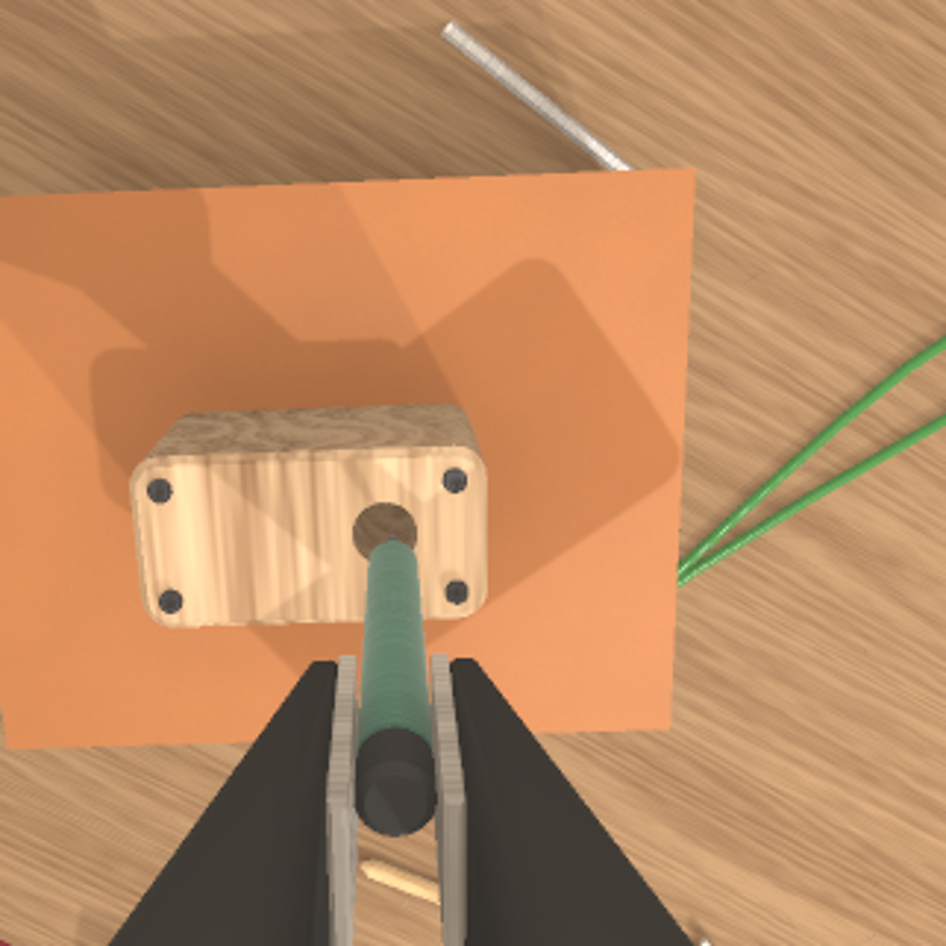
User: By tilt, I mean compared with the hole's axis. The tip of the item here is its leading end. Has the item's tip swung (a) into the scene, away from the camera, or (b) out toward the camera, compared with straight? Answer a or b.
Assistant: a
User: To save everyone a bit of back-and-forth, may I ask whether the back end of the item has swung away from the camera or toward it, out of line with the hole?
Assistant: Toward
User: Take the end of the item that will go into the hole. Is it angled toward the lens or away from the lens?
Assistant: Away from the lens
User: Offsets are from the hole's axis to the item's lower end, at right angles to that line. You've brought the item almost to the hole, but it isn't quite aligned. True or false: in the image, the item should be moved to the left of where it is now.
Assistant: True
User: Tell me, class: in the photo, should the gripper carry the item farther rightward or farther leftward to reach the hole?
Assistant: It should carry it farther leftward.
